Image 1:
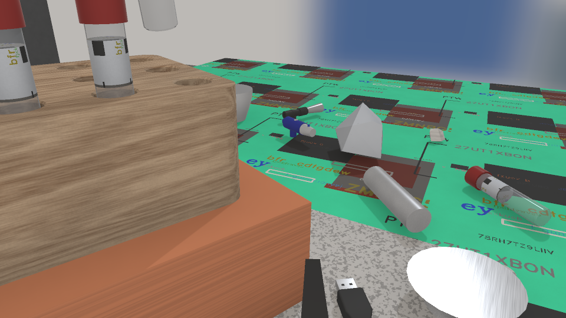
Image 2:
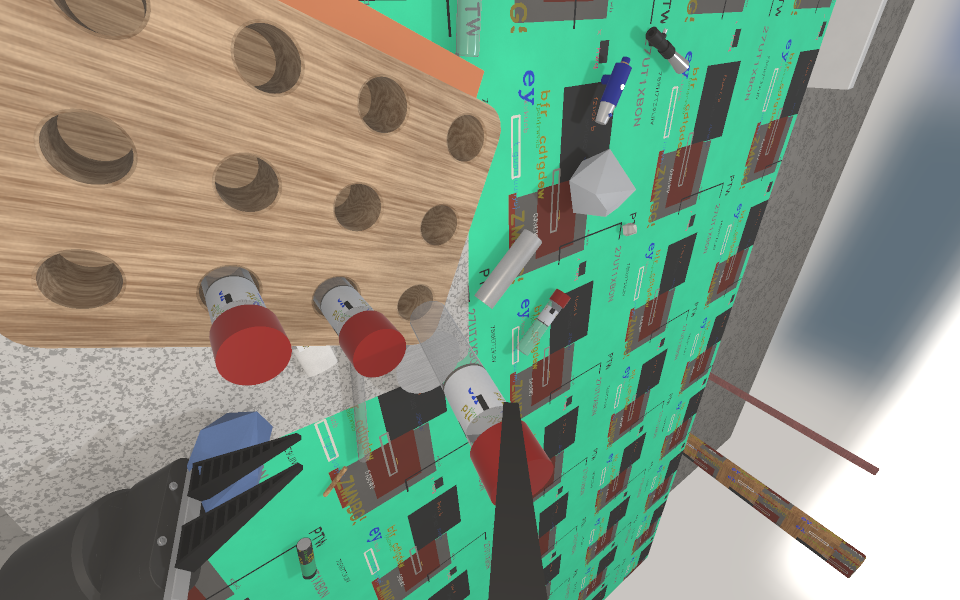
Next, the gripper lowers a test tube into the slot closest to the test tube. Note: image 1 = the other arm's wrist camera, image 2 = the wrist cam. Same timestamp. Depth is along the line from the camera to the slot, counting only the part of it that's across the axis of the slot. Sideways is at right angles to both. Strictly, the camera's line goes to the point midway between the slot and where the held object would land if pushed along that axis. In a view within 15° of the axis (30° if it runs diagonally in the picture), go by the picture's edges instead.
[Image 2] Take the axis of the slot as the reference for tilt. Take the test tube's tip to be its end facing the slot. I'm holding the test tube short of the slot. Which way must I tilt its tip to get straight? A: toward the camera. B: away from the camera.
A

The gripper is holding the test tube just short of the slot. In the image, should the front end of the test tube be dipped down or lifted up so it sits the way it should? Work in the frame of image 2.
down

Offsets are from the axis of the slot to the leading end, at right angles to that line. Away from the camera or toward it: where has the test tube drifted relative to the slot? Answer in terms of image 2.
Toward it

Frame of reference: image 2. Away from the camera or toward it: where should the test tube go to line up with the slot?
Away from it
